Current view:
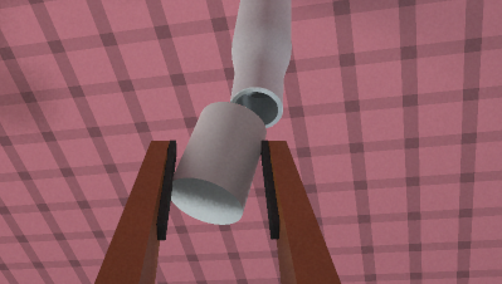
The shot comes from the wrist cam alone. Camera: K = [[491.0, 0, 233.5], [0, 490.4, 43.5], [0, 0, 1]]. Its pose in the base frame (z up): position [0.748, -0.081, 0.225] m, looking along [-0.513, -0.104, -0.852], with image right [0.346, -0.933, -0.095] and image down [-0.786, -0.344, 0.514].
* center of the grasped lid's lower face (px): [233, 125]
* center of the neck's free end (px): [256, 109]
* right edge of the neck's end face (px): [282, 112]
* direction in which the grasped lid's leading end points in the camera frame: [0.28, -0.63, 0.72]

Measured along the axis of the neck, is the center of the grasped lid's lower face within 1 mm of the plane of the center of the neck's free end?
no
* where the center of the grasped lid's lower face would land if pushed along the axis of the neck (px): [235, 112]

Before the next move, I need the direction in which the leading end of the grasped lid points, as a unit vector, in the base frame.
[0.22, -0.12, -0.97]

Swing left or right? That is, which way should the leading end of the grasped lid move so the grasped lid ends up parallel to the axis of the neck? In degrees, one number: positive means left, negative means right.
10

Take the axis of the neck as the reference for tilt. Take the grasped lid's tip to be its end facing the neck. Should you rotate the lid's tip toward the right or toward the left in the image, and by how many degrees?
Toward the left, 10°

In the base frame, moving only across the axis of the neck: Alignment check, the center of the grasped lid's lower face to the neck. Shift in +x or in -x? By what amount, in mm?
+x, 3.8 mm

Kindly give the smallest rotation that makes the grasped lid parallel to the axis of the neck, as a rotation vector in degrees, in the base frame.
[7, 13, 0]

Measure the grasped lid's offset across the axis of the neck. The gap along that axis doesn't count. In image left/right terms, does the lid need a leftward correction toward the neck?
No

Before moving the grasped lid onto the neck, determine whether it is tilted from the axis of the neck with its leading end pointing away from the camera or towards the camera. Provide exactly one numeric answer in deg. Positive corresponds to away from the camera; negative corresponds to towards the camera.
-11

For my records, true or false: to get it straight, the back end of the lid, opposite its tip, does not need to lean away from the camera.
True

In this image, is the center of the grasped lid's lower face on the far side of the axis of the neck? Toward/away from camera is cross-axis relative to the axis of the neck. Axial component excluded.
yes

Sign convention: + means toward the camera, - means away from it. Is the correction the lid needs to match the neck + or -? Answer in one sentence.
The correction is +.

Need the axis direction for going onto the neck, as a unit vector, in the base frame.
[0.00, 0.00, -1.00]
